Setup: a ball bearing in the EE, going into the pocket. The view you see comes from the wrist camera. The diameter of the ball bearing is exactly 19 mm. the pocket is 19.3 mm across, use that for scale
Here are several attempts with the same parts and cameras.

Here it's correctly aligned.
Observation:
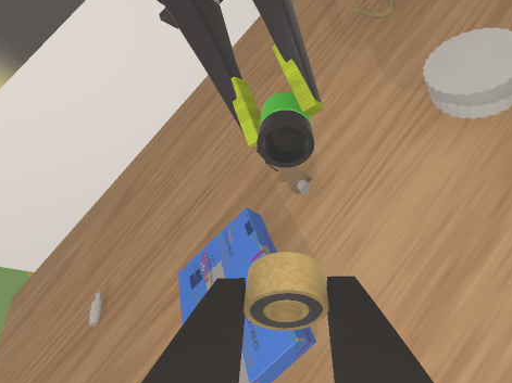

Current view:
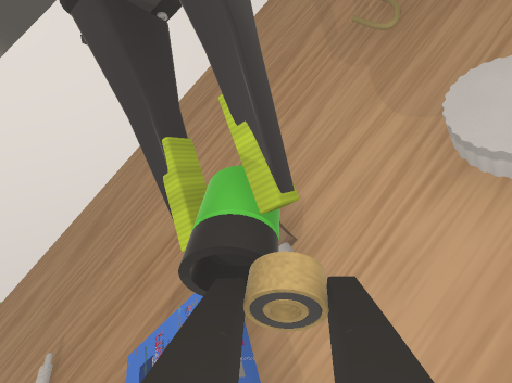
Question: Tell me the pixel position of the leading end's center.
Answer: (287, 275)

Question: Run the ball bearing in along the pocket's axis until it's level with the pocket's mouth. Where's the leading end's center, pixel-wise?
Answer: (287, 272)

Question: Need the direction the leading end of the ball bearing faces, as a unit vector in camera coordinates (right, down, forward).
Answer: [0.03, -0.51, 0.86]

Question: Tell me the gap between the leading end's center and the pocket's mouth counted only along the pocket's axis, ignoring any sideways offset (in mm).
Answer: 0.7

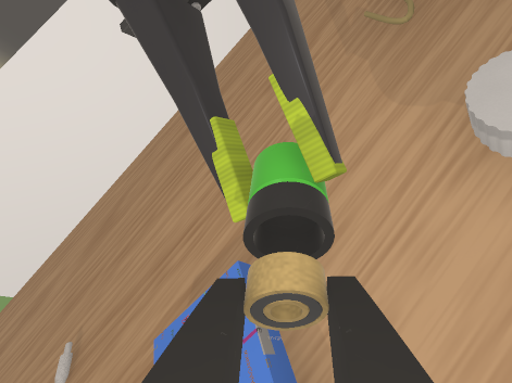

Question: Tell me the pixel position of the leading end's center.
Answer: (286, 275)

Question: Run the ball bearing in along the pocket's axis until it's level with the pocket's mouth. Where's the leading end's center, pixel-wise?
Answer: (286, 244)

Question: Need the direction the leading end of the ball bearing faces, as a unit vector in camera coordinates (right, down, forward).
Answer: [-0.02, -0.53, 0.85]

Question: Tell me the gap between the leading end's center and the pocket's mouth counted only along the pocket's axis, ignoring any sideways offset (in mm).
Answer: 8.5

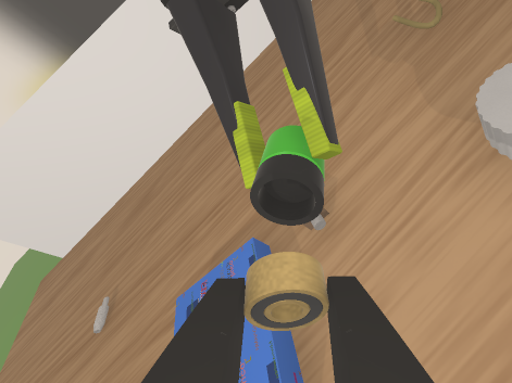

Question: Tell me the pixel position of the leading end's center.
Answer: (285, 275)

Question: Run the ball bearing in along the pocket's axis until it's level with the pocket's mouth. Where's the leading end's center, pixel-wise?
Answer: (295, 199)

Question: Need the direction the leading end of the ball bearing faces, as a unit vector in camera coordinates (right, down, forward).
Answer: [-0.08, -0.53, 0.85]

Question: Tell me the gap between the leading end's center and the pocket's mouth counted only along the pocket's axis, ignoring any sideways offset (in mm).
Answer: 25.5
